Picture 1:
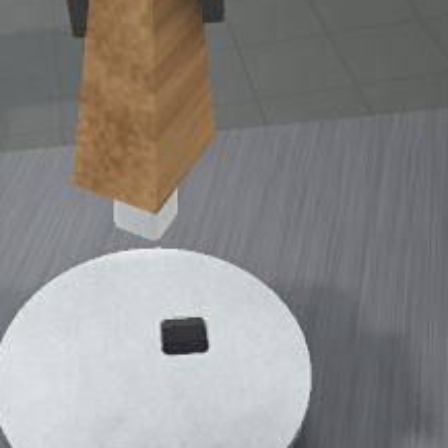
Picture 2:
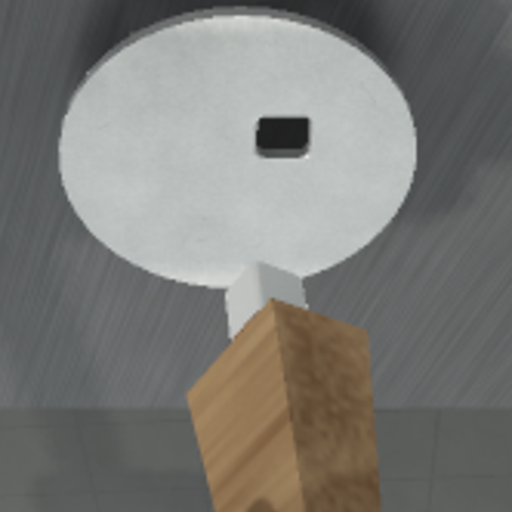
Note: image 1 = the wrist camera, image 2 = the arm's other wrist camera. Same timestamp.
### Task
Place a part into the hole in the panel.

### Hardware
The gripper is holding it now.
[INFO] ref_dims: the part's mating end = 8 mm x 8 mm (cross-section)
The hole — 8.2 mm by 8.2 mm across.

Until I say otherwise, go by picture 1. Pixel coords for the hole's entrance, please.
(184, 334)
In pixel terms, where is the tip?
(146, 218)
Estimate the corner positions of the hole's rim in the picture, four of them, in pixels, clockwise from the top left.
(160, 318), (204, 315), (209, 351), (163, 354)
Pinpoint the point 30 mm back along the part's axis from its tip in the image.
(145, 60)
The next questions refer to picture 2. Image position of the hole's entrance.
(283, 138)
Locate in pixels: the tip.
(262, 285)
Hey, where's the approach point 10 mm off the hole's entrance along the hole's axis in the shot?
(287, 182)
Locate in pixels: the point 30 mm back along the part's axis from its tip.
(296, 493)
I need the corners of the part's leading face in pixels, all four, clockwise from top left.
(253, 257), (304, 275), (271, 312), (221, 295)
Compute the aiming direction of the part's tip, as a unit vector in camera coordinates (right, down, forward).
[-0.08, -0.63, 0.78]
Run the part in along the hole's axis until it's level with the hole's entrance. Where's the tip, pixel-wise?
(254, 139)
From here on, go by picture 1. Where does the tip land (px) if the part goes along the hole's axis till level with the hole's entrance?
(160, 337)
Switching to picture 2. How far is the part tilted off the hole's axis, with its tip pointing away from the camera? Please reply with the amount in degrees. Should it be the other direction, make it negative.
-1
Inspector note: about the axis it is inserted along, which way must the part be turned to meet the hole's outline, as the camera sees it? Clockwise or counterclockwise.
counterclockwise
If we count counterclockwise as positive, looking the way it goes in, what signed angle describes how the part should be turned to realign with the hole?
30°
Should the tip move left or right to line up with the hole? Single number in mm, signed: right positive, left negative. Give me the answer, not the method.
4.4
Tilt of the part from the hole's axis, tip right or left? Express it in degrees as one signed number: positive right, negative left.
-4
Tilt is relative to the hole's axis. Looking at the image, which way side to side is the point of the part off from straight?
Left
